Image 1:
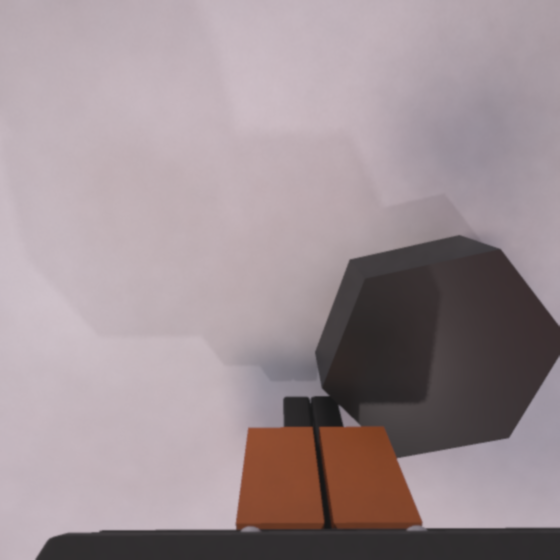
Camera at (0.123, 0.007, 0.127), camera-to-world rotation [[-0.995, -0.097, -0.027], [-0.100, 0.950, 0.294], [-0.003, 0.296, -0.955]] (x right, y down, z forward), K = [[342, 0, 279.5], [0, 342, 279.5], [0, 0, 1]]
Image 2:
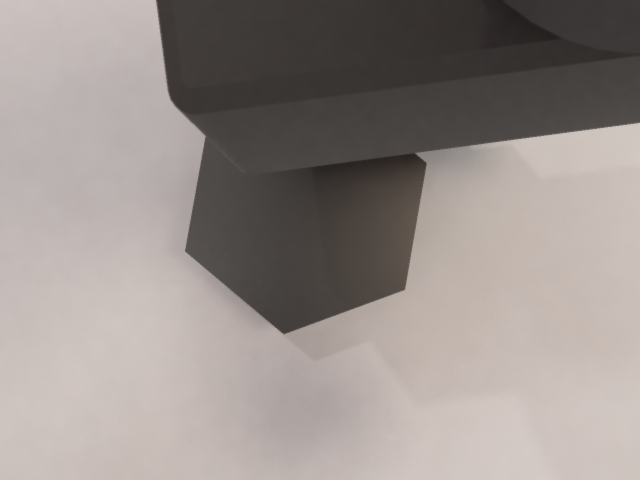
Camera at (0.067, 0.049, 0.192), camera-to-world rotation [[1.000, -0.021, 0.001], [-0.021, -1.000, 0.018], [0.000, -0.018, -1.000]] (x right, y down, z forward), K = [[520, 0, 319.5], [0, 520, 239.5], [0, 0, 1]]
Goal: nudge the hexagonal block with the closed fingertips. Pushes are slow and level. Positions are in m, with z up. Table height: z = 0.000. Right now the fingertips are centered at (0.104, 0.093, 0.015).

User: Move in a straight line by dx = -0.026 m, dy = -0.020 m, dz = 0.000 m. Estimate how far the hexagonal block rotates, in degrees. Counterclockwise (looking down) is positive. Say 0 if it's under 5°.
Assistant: 0

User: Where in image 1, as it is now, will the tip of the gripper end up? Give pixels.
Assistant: (385, 371)
